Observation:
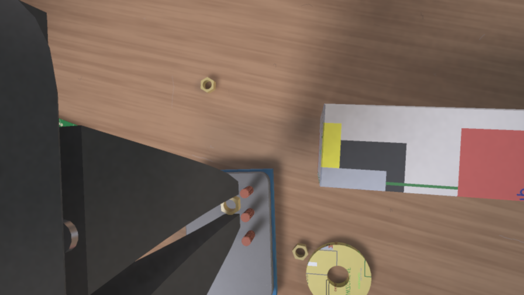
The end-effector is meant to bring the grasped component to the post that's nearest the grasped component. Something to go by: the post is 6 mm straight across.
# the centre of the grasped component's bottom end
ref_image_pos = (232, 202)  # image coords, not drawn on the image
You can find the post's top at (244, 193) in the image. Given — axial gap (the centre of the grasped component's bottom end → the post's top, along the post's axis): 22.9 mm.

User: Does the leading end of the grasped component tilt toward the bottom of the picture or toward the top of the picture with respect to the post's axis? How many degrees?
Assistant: Unclear from this view: probably between 18.0° up and 11.0° down. I'd look again from closer, or from another side.
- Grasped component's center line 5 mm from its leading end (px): (229, 205)
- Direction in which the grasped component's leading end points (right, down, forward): [0.16, -0.13, 0.98]
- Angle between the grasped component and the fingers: 8.5°
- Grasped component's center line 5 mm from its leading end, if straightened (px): (229, 204)
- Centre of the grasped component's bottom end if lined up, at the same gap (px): (235, 200)
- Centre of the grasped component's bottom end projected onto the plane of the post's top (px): (241, 196)
